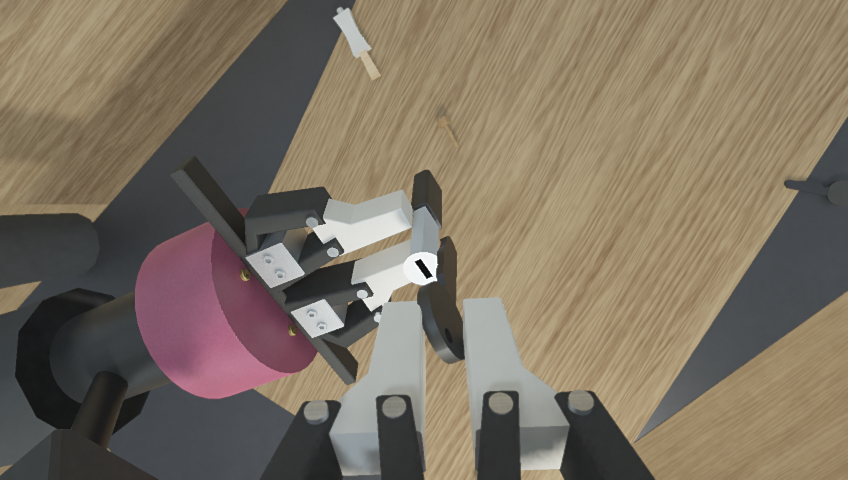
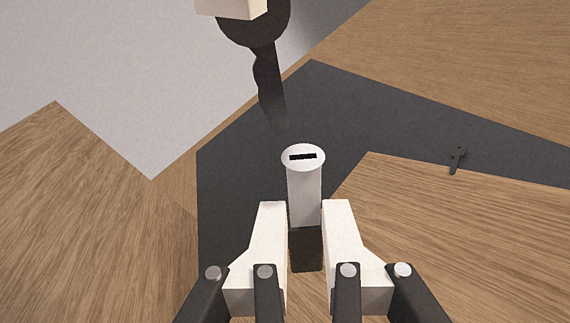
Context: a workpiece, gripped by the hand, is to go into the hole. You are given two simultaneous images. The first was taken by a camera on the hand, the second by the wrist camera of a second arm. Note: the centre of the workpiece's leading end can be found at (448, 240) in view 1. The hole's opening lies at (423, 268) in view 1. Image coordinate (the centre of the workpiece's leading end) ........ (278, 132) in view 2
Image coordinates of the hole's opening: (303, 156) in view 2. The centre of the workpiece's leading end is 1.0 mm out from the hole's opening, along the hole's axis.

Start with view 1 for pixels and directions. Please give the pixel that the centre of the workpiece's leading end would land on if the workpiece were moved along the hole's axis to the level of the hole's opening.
(448, 238)

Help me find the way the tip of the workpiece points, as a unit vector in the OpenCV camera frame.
[0.07, -0.49, 0.87]

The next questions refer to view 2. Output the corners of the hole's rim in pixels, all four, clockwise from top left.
(288, 155), (316, 152), (317, 158), (289, 160)

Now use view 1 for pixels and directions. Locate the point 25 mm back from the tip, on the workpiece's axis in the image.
(445, 281)

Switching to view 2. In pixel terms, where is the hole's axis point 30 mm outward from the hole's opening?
(300, 72)

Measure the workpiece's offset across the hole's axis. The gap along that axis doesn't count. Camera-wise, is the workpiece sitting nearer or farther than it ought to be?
farther

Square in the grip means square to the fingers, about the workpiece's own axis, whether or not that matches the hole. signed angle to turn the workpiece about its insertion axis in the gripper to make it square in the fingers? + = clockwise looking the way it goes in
+26°

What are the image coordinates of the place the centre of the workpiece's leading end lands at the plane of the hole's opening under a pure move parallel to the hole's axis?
(278, 135)

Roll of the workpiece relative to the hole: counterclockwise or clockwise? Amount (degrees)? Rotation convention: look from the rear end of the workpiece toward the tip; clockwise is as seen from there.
0°

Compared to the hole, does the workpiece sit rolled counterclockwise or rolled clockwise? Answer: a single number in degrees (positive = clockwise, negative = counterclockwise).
0

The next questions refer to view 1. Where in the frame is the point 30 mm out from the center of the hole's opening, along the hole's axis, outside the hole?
(420, 329)

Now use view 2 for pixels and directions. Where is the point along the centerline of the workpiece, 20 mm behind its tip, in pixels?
(268, 83)

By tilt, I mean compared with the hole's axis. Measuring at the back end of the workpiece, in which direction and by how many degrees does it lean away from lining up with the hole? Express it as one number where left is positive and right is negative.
+6°

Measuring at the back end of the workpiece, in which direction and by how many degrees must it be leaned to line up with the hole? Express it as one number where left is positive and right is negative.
-6°

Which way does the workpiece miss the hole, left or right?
left

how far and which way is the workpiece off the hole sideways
8.0 mm left

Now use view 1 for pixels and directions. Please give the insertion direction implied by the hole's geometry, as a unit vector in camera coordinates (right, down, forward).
[0.03, -0.57, 0.82]

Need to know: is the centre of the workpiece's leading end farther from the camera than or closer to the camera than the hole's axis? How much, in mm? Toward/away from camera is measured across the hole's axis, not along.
13.3 mm closer
